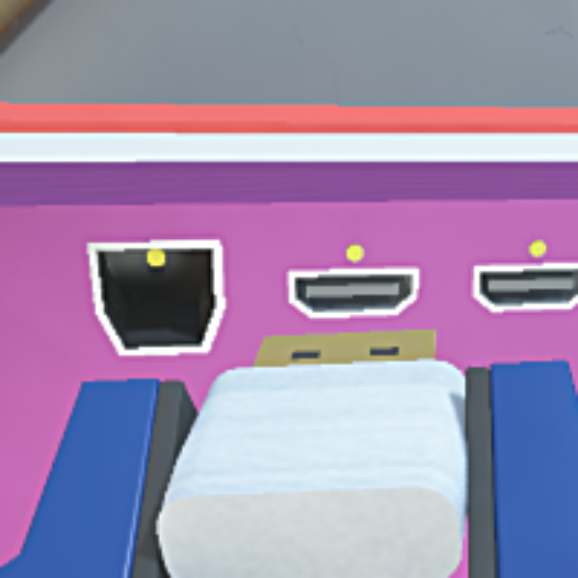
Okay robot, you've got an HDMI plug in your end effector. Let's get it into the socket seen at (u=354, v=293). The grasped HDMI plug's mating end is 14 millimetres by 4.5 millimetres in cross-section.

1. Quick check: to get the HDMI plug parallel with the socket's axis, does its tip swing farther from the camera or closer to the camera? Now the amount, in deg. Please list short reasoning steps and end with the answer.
Tip at [353, 356]
20 mm back along its center line: [324, 482]
If it were straight, that would be at [395, 487]
The difference has a component of 22.5 px closer to the camera
At about 12.24 px/mm, that's 22.5 / 12.24 = 1.8 mm
Its rear end leans asin(1.8 / 20) = 5° that way, so its tip points farther from the camera
Final answer: Closer, 5°
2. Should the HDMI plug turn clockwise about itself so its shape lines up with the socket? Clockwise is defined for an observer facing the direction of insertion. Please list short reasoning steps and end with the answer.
Across its tip, its midline runs from [269, 360] to [437, 352]
Matched to the socket, that would run from [268, 351] to [438, 361]
So it's rolled about 7° counterclockwise
Final answer: Yes
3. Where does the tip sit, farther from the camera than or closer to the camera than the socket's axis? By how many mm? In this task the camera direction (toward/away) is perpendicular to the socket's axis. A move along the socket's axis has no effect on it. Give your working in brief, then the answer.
Tip at [353, 356], socket at [354, 293]
Gap along the axis ≈ 43.0 mm
Pushed straight in, it lands at [299, 187]
Its miss has a component of 117.2 px closer to the camera
Scale that way ≈ 8.09 px/mm
Offset = 117.2 / 8.09 = 14.5 mm
Final answer: Closer, 14.5 mm
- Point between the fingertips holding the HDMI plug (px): [341, 432]
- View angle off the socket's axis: 25°
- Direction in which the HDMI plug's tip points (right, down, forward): [-0.01, -0.50, 0.86]
